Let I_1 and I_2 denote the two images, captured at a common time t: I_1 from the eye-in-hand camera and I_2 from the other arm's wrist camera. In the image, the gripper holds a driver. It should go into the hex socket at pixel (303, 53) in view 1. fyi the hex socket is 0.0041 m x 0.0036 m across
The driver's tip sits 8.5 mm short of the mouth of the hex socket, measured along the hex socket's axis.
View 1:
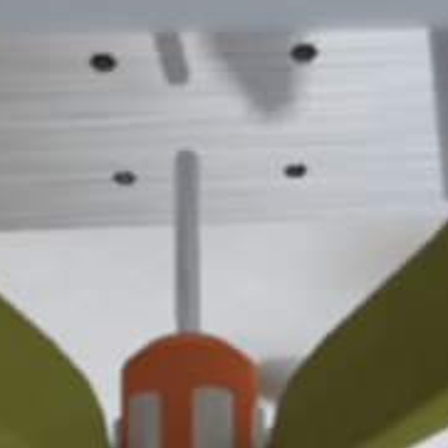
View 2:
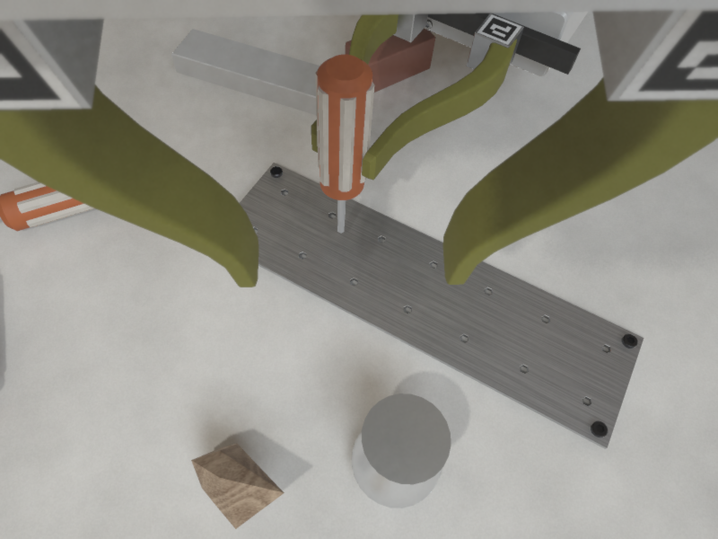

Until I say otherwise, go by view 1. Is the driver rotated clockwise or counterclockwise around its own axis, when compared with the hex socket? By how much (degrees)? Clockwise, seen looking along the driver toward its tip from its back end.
Can't tell exactly from this view: somewhere between 9 degrees clockwise and 23 degrees counterclockwise. I'd look again from closer, or from another side.

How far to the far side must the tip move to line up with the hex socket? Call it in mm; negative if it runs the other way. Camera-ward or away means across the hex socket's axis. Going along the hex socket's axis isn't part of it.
-10.5

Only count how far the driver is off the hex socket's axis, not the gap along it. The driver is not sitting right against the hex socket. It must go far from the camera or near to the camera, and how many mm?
Near to the camera, by 10.5 mm.

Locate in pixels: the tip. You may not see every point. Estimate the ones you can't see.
(186, 155)

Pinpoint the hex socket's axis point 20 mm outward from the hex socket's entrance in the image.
(309, 173)

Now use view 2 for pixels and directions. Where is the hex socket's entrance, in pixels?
(381, 239)

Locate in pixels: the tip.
(340, 230)

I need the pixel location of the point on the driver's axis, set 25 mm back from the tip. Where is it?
(341, 198)

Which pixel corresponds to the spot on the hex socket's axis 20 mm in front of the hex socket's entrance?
(384, 215)

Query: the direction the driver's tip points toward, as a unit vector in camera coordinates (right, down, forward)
[-0.03, 0.51, 0.86]

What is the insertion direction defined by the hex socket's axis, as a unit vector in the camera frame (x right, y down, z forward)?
[-0.02, 0.50, 0.86]

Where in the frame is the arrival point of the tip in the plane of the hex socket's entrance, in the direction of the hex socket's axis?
(340, 239)

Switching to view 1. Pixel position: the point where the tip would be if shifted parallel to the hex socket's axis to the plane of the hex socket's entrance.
(185, 108)
